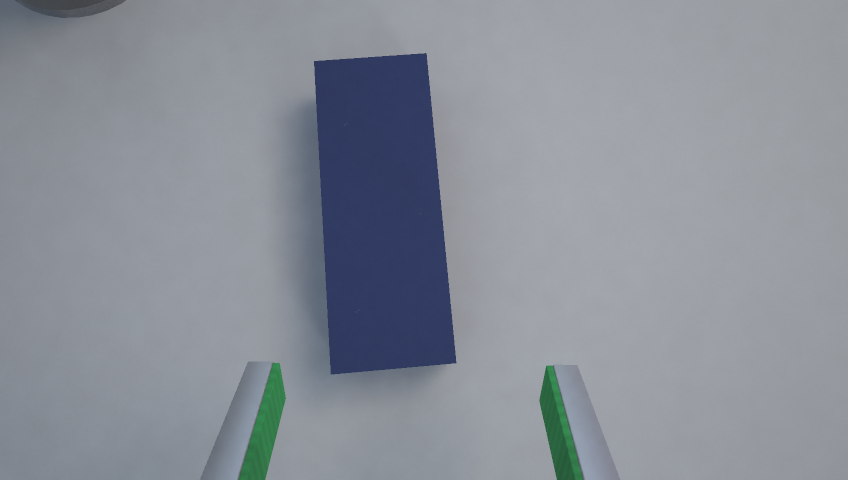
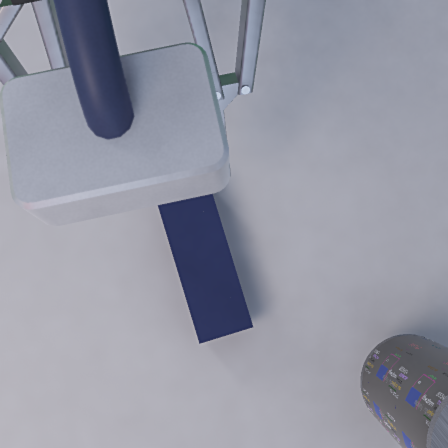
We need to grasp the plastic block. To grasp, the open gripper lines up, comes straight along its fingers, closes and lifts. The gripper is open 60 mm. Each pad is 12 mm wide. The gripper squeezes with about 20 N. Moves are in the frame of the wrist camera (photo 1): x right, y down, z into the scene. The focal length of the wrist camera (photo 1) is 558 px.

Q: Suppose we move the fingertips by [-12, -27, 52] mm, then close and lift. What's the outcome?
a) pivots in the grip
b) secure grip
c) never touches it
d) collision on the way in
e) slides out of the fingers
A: b
